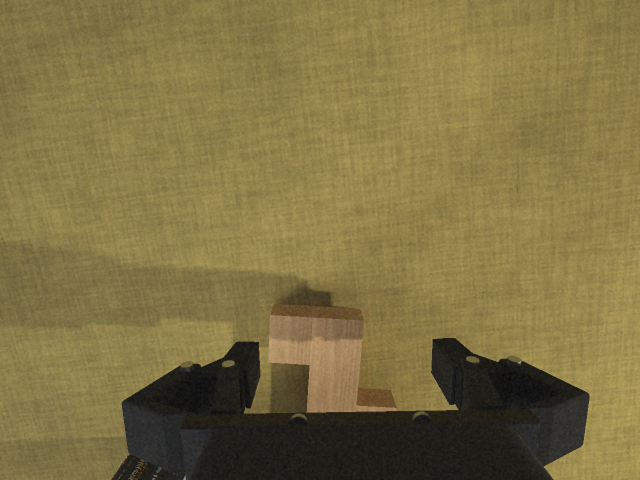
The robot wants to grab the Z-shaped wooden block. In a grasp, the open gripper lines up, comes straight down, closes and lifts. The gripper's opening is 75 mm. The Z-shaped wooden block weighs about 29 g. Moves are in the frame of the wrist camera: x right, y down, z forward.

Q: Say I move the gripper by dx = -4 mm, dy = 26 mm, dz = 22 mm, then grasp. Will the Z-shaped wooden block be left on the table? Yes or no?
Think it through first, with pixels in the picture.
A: Open fingertips: (258, 396) and (409, 394)
Their height above the table: 25 mm
Way in: clear.
Between the pads: nothing. They close 9 mm short of it.
Answer: Yes

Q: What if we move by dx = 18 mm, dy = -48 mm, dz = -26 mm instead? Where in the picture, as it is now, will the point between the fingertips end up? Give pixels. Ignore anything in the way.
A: (402, 247)

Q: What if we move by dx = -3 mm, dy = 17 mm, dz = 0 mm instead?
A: (338, 396)

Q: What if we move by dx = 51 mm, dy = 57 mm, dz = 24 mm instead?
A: (442, 452)

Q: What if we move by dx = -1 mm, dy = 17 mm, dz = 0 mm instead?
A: (343, 396)

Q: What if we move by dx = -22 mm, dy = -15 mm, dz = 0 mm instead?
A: (294, 323)

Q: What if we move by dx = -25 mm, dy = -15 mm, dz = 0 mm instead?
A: (288, 321)

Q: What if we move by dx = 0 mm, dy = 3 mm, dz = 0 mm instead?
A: (345, 364)

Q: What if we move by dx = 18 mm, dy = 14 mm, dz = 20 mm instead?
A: (378, 370)
